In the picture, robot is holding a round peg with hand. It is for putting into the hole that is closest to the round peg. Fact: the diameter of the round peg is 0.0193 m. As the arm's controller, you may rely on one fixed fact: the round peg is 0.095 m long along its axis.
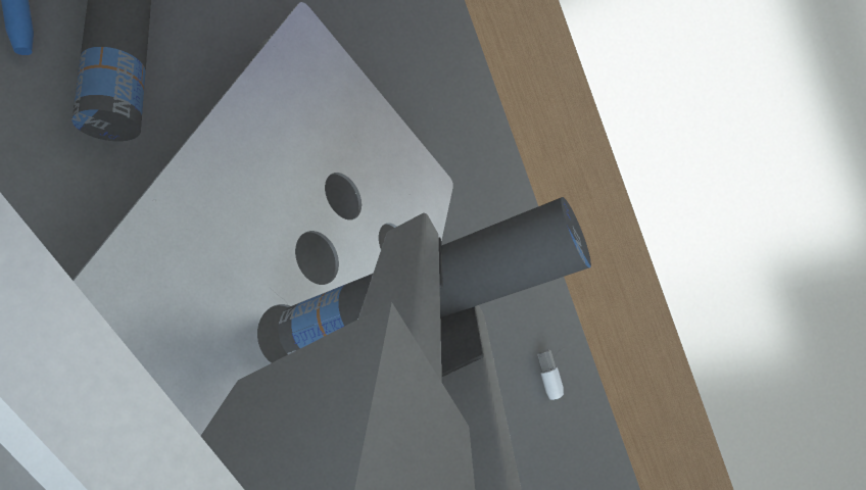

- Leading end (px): (300, 333)
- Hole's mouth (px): (285, 335)
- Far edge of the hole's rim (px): (308, 328)
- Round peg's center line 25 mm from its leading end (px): (360, 311)
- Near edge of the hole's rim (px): (258, 343)
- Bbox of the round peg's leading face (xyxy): [278, 305, 320, 362]
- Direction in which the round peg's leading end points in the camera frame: [-0.85, 0.35, 0.40]
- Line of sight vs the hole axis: 39°
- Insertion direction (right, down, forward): [-0.80, 0.29, 0.52]
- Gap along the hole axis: 0.0101 m
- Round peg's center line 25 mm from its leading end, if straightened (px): (354, 318)
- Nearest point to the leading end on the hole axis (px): (304, 329)
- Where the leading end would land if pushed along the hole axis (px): (281, 339)

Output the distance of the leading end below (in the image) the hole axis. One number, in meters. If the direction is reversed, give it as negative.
0.0009

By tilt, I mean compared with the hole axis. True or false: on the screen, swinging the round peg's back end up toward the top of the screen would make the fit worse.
True

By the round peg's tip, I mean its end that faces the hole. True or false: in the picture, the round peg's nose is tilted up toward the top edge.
False

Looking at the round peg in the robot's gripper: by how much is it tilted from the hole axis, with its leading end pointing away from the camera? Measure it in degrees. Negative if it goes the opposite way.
-8

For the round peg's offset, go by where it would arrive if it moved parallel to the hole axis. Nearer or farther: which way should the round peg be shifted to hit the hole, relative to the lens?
Farther

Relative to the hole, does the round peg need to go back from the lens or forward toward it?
Back from the lens, 2.0 mm.
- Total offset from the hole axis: 0.0022 m
